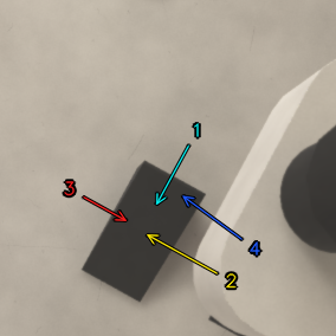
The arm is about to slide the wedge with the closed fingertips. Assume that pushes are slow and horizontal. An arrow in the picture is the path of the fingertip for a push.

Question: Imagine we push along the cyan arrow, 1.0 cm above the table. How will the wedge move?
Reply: It slides along with almost no turn.
